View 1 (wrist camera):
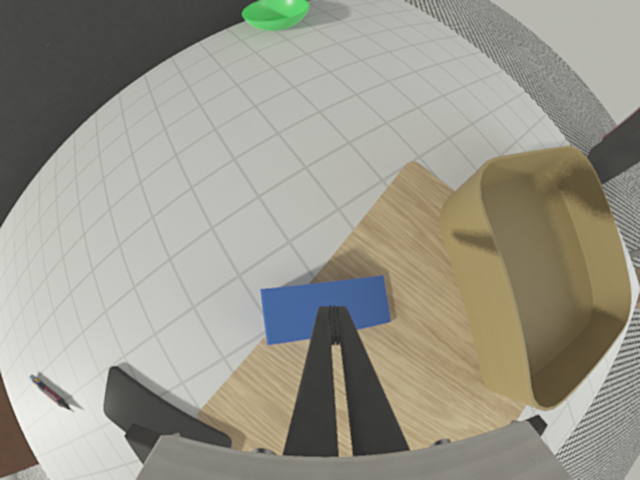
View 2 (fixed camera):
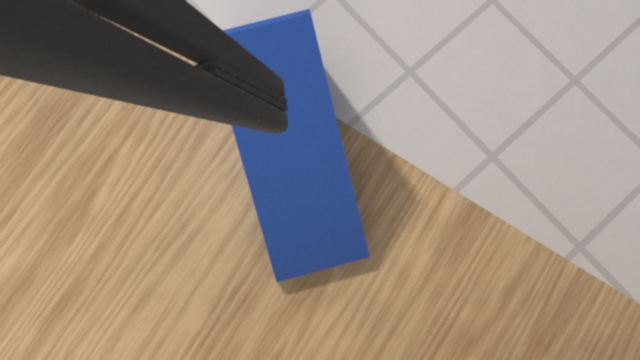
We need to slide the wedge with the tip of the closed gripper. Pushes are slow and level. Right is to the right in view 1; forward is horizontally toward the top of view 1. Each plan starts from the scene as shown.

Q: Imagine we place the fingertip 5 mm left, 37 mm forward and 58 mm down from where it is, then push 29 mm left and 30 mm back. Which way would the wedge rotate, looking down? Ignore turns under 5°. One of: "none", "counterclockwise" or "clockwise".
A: counterclockwise

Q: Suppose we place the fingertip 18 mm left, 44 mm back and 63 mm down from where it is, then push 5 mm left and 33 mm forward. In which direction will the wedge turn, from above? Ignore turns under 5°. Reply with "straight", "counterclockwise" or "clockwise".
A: clockwise

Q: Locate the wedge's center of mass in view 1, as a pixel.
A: [313, 310]

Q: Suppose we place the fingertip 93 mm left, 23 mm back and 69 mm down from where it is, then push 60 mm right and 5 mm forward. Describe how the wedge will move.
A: It slides, and turns counterclockwise by about 10° (seen from above).

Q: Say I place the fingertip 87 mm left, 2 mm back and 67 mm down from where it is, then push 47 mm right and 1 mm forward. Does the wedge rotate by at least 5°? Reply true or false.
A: false

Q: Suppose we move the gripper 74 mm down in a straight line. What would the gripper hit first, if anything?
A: The wedge
